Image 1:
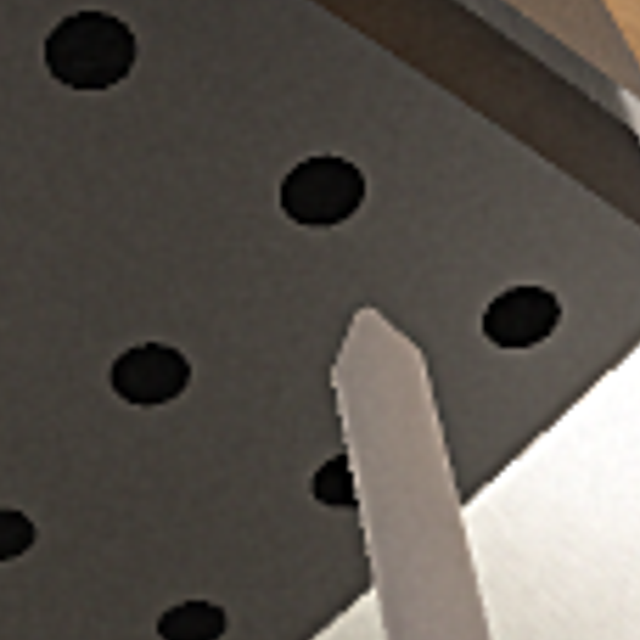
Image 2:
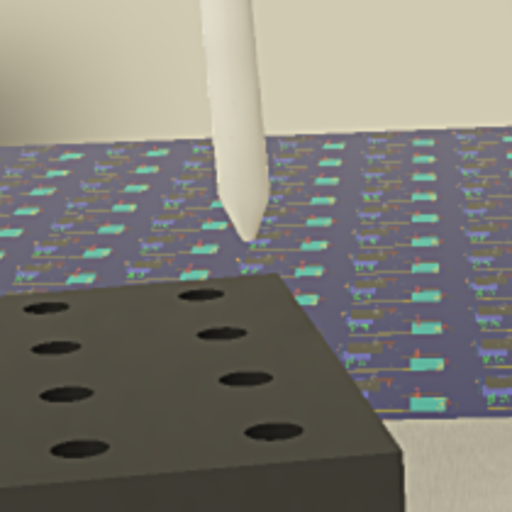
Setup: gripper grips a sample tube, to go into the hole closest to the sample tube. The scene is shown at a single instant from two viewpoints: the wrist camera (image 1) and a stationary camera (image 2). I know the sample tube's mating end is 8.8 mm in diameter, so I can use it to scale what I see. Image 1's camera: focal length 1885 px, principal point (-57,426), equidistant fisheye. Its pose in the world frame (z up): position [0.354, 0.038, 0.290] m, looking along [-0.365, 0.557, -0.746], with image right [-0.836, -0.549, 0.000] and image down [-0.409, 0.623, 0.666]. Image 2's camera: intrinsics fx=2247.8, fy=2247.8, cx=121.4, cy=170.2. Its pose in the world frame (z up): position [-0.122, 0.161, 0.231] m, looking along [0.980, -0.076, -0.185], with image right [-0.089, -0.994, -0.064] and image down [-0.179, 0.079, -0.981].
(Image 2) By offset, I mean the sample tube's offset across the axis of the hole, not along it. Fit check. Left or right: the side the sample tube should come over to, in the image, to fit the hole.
Left
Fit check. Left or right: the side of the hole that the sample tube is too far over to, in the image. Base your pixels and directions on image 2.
Right
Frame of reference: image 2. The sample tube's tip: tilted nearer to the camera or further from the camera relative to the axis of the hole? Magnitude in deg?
further, 2°
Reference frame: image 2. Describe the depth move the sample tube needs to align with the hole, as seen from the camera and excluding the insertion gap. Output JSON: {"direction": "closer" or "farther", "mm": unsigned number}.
{"direction": "closer", "mm": 1.4}
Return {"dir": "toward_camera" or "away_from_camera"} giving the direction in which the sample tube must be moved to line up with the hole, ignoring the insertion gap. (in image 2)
{"dir": "toward_camera"}
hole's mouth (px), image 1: (322,192)
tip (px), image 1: (365,315)
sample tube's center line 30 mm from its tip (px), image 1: (417,541)
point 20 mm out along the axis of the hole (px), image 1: (353,304)
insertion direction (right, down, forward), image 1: [0.00, -0.67, 0.75]
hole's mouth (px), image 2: (245,378)
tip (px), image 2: (248,239)
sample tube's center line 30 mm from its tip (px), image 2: (232,69)
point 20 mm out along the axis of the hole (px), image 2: (239,267)
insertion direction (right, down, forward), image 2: [0.06, 0.98, 0.19]
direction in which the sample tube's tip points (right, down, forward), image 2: [0.10, 0.97, 0.21]
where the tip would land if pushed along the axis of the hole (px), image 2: (256,376)
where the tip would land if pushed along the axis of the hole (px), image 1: (326,174)
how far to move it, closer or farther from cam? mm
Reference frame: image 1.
farther, 2.1 mm
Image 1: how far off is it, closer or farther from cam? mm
closer, 2.1 mm
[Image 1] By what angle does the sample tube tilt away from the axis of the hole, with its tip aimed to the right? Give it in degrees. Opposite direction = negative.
1
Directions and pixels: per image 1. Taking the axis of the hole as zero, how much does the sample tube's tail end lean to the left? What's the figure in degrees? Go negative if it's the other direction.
1
